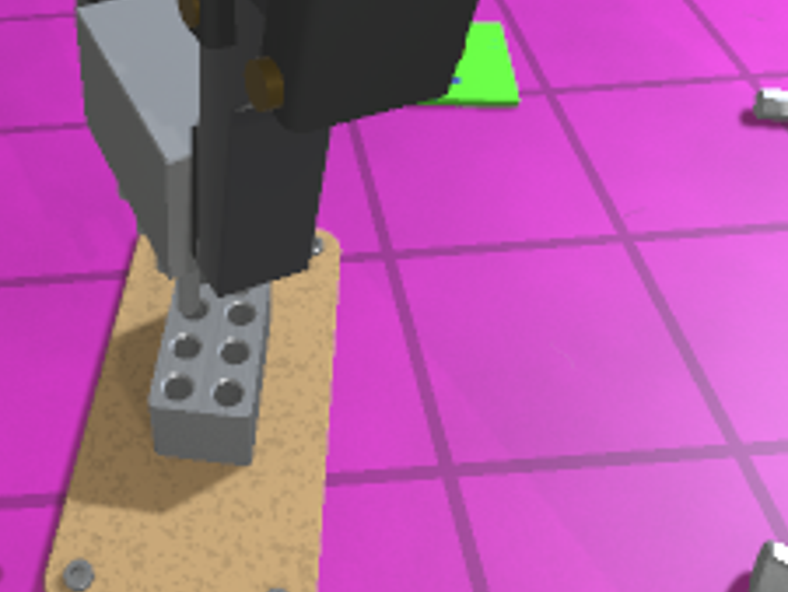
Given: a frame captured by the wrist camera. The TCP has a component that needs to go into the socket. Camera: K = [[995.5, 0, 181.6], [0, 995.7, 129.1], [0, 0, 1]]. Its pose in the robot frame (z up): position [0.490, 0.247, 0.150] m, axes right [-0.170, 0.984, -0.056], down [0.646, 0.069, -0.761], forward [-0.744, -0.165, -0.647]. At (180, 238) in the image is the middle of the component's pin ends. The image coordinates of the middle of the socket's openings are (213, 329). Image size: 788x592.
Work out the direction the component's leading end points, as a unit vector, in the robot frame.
[-0.03, -0.05, -1.00]
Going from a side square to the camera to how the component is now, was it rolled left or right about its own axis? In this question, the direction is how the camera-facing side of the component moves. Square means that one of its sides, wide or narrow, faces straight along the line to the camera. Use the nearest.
Right
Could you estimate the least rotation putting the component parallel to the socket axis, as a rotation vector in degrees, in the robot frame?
[3, -2, 0]
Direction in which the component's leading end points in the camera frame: [0.01, 0.73, 0.68]
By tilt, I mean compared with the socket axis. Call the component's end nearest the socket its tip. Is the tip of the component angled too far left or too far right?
Too far left
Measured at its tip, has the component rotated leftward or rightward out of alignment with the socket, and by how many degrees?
Leftward, 3°
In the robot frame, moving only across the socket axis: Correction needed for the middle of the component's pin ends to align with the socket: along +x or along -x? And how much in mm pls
1.6 mm -x
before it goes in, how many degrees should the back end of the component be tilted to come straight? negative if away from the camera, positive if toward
-2°
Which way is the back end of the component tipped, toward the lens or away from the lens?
Toward the lens
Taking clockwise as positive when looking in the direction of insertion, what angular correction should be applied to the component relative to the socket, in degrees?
33°
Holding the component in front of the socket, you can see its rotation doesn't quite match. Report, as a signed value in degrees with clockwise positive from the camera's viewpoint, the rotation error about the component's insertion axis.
-33 degrees
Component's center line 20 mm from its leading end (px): (179, 143)
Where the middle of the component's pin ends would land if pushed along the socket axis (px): (188, 334)
